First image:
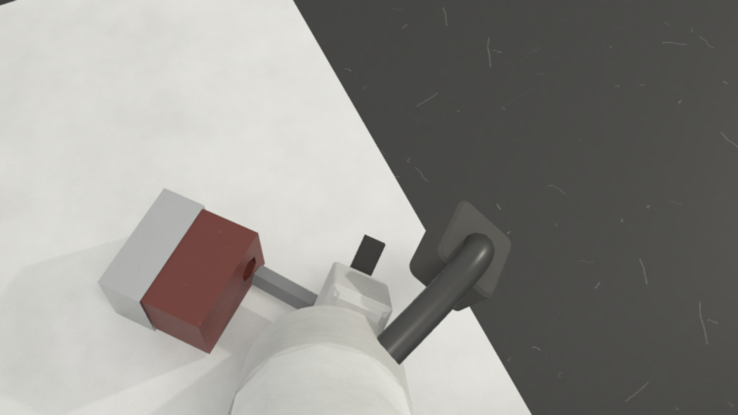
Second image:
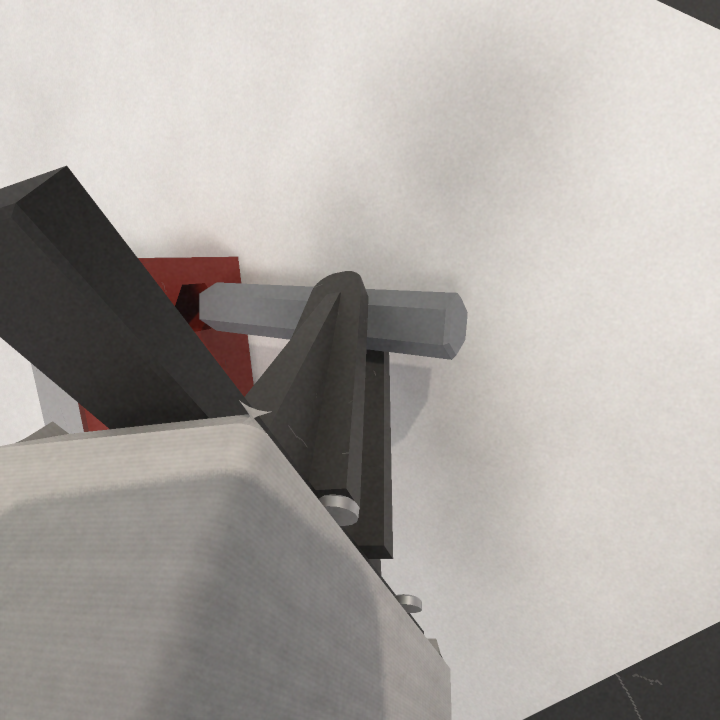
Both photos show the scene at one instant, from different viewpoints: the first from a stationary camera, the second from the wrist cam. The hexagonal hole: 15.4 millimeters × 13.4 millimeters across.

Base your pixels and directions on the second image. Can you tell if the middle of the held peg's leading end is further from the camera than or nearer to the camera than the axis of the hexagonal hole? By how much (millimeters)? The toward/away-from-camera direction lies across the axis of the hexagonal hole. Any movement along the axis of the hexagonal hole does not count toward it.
3 mm further

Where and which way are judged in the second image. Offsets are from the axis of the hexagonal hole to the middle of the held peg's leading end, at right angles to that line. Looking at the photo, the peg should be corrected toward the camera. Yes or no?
Yes

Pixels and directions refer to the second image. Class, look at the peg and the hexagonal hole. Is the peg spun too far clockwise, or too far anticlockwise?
anticlockwise

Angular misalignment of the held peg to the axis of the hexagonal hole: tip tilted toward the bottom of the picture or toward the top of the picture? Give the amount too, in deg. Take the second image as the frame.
4.2° up

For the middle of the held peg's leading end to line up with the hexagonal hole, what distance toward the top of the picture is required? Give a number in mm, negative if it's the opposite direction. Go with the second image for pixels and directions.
0
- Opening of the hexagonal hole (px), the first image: (249, 269)
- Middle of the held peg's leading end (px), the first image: (256, 274)
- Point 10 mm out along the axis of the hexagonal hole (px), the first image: (265, 276)
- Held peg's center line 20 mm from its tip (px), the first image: (287, 290)
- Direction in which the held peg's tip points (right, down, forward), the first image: [-0.87, -0.43, 0.25]
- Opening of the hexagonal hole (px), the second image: (197, 307)
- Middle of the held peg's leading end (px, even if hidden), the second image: (214, 306)
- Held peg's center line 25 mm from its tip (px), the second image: (281, 312)
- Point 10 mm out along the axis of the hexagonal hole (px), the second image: (221, 307)
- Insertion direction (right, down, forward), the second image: [-0.85, -0.05, 0.53]
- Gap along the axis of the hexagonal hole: 4 mm
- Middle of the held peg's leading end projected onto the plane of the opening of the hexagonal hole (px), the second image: (204, 306)
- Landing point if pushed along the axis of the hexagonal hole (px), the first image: (249, 271)
